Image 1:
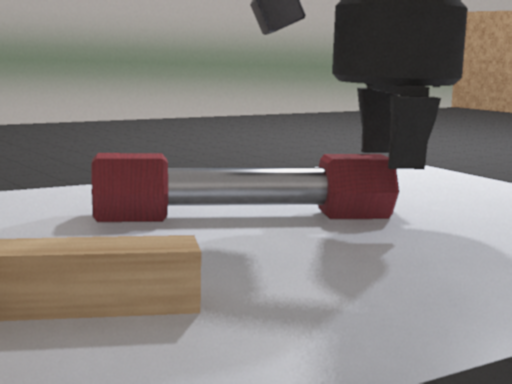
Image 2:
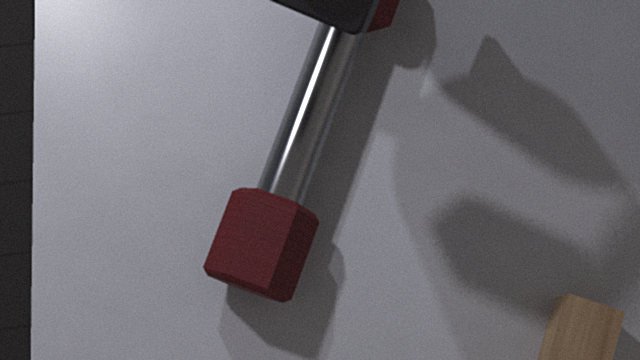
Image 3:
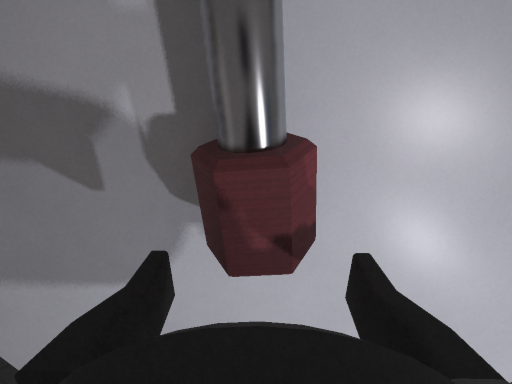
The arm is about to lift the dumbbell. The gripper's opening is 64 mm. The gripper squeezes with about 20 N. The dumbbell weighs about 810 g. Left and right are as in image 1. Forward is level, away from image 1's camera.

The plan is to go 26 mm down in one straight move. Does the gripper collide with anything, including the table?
No.
